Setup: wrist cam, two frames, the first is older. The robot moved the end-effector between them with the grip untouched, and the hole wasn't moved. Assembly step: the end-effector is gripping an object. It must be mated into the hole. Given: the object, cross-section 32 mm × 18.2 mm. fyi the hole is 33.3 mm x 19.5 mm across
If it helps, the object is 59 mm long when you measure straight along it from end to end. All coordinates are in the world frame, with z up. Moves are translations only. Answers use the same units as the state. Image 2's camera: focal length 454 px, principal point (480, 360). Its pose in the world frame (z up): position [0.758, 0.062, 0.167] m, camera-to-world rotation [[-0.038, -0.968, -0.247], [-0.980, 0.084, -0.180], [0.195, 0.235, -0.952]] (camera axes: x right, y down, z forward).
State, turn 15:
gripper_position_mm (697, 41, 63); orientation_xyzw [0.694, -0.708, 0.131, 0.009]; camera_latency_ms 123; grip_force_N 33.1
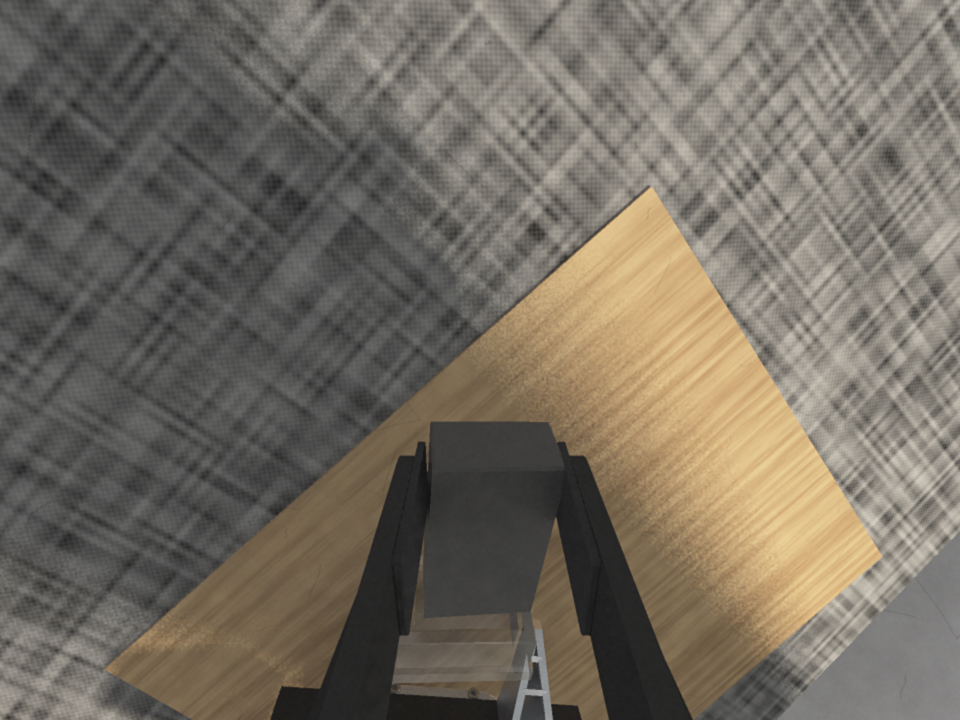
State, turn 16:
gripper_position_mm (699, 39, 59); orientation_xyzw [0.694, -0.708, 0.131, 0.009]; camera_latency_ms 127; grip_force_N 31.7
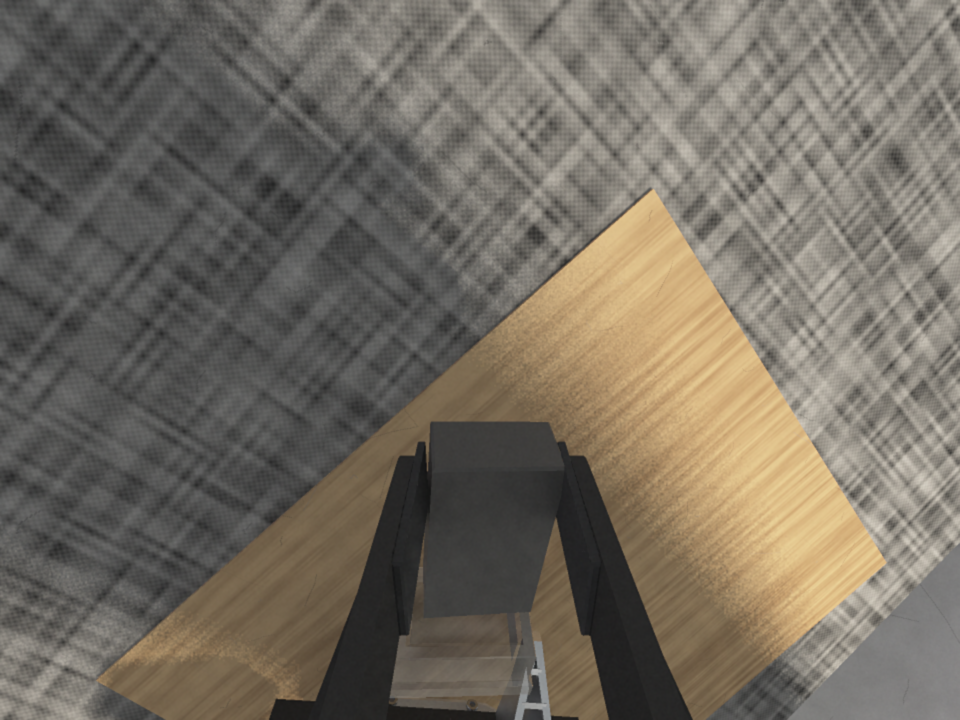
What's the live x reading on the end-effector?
699 mm
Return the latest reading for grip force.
31.7 N
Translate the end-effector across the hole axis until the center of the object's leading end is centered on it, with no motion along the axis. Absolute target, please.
(699, 41, 59)
